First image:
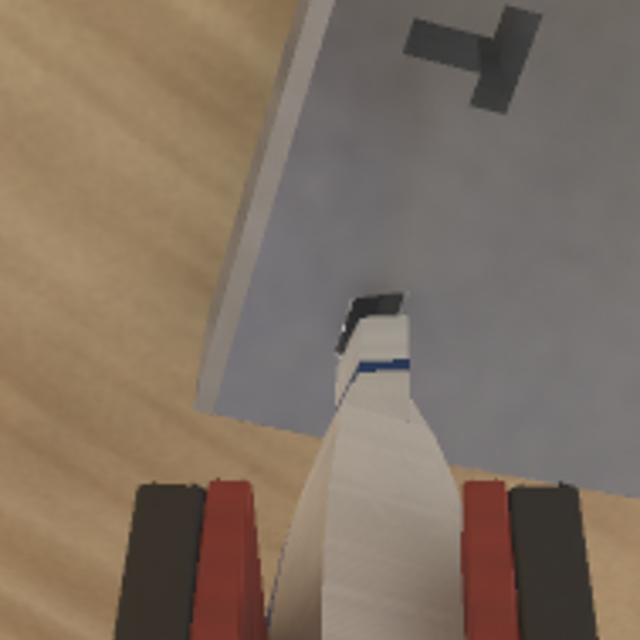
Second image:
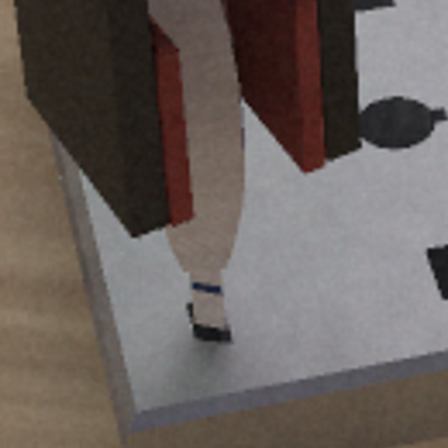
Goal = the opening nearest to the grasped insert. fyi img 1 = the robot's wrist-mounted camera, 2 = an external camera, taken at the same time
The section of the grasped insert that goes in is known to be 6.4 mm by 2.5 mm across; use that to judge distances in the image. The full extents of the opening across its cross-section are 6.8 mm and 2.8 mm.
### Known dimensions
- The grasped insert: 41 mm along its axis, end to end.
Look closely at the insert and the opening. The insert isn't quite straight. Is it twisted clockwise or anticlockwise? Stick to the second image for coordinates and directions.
clockwise
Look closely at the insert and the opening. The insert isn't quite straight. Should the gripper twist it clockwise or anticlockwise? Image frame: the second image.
anticlockwise
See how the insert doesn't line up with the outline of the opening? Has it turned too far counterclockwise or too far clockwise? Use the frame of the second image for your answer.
clockwise
